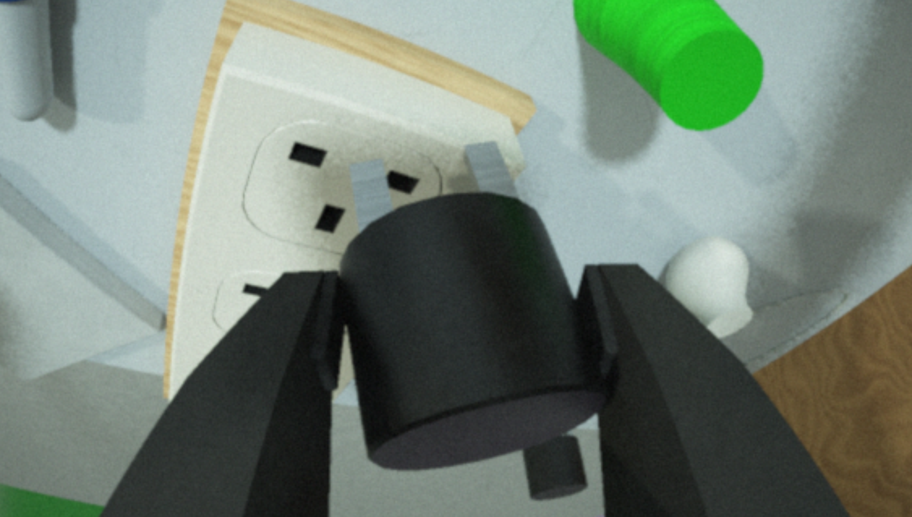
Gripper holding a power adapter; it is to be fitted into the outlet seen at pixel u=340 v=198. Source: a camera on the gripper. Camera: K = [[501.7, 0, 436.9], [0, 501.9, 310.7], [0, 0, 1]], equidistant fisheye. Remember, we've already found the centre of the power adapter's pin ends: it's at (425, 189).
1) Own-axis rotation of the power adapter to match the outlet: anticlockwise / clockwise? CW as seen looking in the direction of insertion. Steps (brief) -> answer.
Across its tip, its midline runs from (357, 202) to (491, 179)
Matched to the outlet, that would run from (361, 176) to (480, 202)
So it's rolled about 30° anticlockwise
Final answer: clockwise

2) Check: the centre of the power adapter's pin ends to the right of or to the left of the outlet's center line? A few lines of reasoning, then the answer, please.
Tip at (425, 189), outlet at (340, 198)
Gap along the axis ≈ 8.9 mm
Pushed straight in, it lands at (421, 162)
Its miss has a component of 82.8 px to the right
Scale that way ≈ 4.45 px/mm
Offset = 82.8 / 4.45 = 18.6 mm
Final answer: right

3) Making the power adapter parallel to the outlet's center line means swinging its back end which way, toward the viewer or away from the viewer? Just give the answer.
toward

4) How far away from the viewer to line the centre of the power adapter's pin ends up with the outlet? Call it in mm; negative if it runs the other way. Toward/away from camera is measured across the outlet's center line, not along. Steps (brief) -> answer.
Tip at (425, 189), outlet at (340, 198)
Gap along the axis ≈ 8.9 mm
Pushed straight in, it lands at (421, 162)
Its miss has a component of 32.0 px toward the viewer
Scale that way ≈ 3.32 px/mm
Offset = 32.0 / 3.32 = 9.6 mm
Final answer: 9.6

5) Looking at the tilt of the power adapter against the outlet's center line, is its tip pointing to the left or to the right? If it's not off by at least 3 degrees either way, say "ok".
left

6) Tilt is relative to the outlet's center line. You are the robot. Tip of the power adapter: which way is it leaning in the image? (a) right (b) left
b

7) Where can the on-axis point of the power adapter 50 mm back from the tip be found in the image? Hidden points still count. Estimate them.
(487, 423)

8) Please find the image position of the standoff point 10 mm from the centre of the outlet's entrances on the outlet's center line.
(338, 229)

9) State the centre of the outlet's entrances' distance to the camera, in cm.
11.8 cm

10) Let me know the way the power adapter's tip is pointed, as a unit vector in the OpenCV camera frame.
[-0.21, -0.86, 0.46]

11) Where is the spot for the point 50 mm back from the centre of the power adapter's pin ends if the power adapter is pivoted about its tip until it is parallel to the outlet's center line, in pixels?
(453, 420)

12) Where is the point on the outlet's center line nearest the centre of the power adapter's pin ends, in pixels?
(339, 225)

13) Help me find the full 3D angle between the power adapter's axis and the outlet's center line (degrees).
8 degrees
